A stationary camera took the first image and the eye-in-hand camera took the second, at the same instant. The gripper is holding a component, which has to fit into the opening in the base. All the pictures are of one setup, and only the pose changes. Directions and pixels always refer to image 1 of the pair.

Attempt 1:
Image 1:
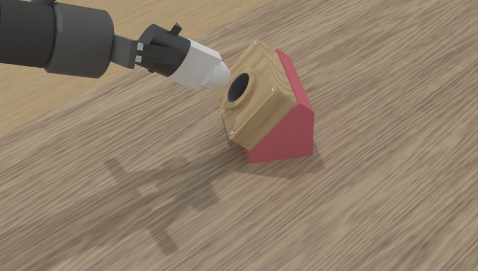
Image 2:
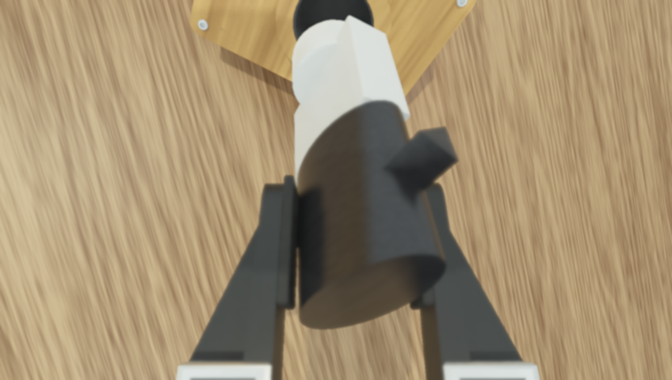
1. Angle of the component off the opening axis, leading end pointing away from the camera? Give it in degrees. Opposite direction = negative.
8
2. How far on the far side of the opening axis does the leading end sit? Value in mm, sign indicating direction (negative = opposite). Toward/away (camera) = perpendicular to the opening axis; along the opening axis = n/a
-0.3
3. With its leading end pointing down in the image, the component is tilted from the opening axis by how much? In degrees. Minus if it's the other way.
-7
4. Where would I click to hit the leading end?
[224, 78]

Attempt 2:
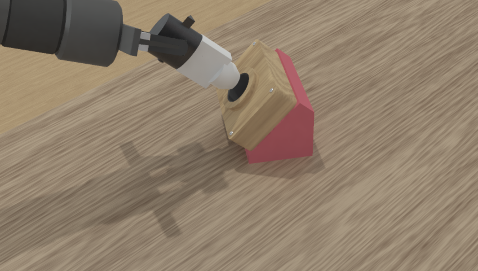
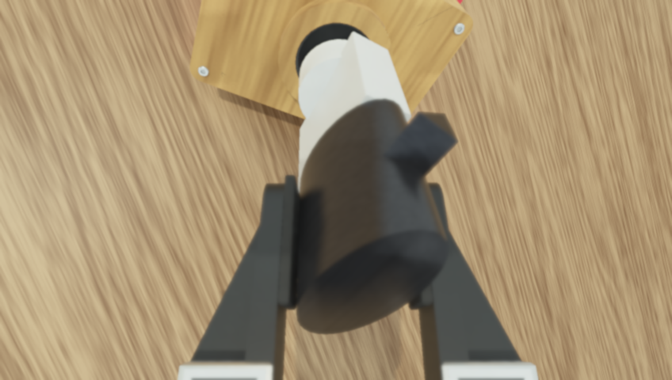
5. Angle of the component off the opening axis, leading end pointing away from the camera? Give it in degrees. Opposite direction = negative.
0
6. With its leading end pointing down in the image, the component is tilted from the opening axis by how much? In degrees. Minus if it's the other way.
0
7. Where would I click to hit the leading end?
[233, 80]

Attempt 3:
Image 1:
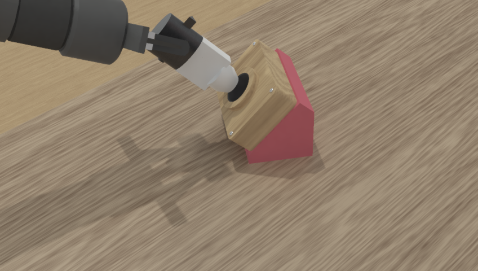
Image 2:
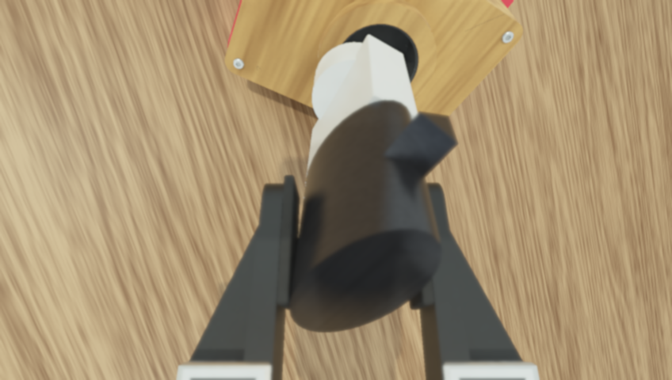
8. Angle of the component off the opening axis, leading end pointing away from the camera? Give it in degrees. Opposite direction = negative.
-2
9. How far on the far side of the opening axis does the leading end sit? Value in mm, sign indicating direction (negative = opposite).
8.9
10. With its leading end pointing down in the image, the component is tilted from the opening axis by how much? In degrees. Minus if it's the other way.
3
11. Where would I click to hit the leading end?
[232, 84]
